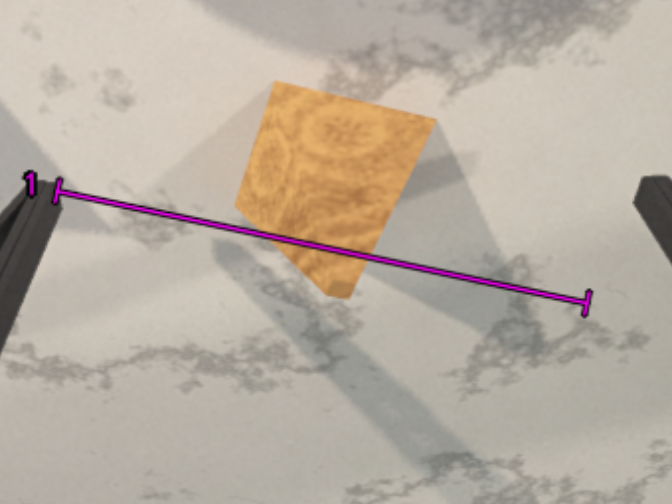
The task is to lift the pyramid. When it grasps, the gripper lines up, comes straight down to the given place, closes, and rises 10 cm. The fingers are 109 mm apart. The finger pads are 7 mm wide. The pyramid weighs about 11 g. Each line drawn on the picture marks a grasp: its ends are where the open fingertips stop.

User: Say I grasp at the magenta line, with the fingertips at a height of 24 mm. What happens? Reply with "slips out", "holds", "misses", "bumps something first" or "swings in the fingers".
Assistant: holds
